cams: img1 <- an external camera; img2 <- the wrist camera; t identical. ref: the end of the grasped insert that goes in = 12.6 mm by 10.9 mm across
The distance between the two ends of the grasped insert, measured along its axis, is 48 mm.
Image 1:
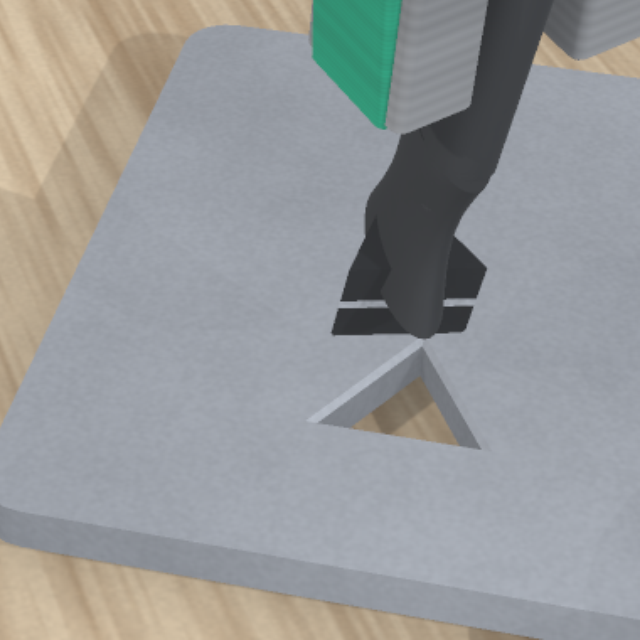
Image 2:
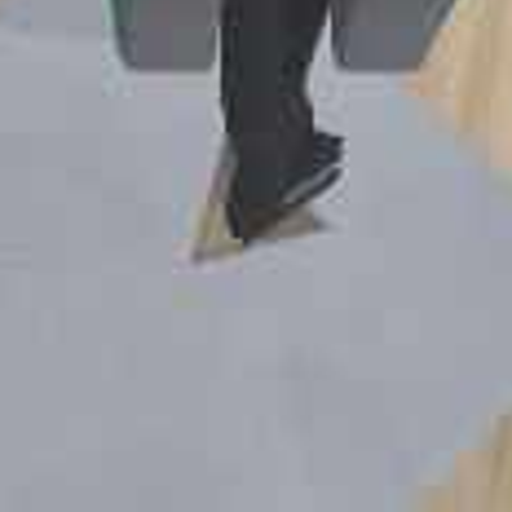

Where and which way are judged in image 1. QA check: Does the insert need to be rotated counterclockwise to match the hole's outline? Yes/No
No
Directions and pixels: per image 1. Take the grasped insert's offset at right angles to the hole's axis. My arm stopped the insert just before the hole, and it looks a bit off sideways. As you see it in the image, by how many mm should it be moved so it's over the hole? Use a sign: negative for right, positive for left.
-2 mm
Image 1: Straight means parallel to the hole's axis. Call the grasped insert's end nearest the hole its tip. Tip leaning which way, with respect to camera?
Away from the camera.
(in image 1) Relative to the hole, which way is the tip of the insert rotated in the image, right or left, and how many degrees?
Left, 9 degrees
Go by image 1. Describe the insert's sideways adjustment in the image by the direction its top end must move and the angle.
Left, 9°
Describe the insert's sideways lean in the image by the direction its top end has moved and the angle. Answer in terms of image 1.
Right, 9°
